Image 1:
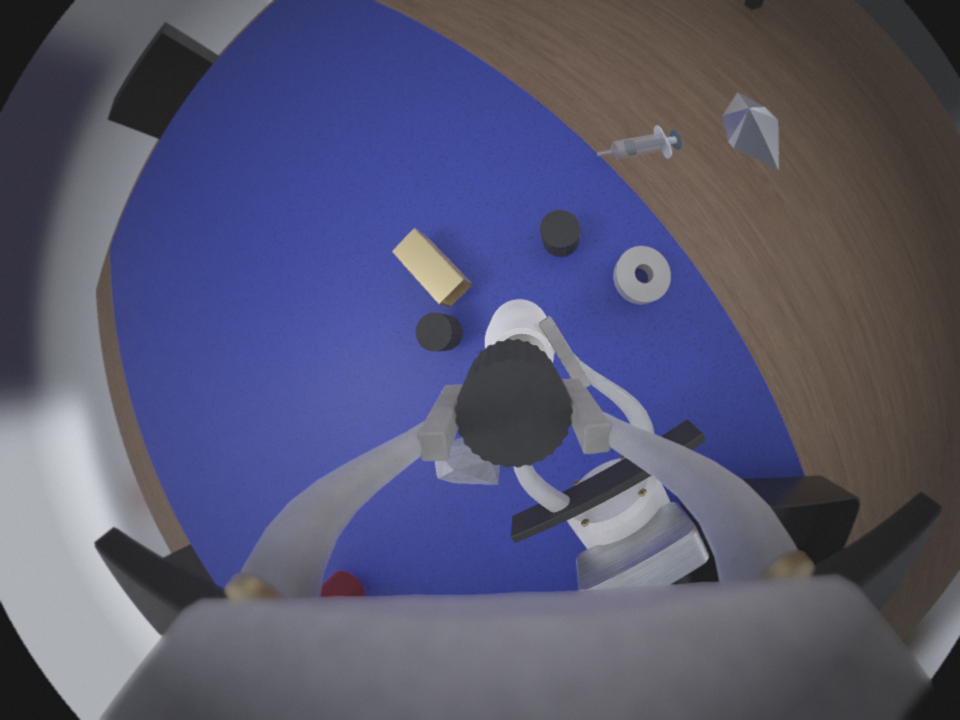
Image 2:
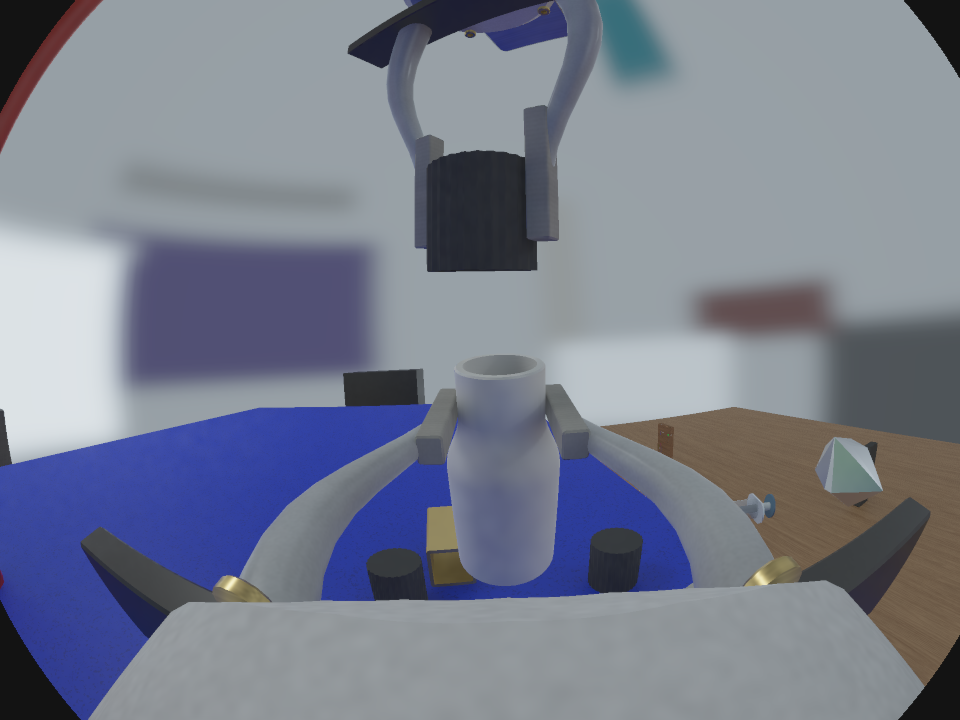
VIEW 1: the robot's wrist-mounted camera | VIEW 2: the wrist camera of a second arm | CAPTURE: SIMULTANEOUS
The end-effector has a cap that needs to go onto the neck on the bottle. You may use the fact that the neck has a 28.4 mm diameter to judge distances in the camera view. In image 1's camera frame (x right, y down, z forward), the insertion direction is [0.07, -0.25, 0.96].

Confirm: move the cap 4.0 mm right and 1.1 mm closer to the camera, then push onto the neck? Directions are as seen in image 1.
Yes. It's already straight, so go ahead.
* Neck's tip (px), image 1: (521, 359)
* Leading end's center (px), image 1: (512, 383)
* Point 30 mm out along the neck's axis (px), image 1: (523, 381)
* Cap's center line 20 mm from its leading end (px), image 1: (513, 402)
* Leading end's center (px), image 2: (482, 270)
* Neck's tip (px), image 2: (499, 363)
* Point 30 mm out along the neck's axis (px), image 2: (495, 266)
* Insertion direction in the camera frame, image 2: [0.05, 0.97, 0.25]
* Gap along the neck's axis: 28.9 mm
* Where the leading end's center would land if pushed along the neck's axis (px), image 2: (486, 363)
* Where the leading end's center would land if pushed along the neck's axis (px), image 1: (512, 361)
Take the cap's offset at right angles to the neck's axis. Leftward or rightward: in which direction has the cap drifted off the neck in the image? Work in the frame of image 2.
Leftward
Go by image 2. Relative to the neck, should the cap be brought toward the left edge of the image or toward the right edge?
It should be brought toward the right edge.
